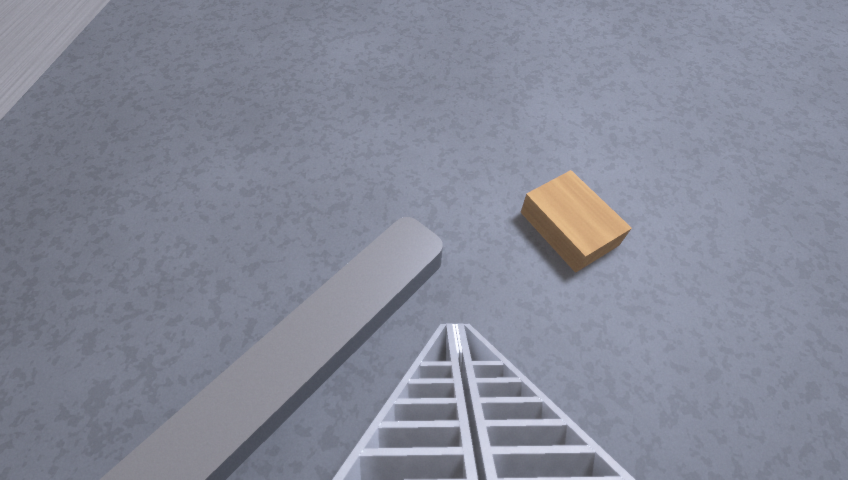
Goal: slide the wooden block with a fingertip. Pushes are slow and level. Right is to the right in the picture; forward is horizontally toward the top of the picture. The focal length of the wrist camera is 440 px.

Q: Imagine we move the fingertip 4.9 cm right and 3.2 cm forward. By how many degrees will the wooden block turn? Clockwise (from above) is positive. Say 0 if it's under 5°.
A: -30
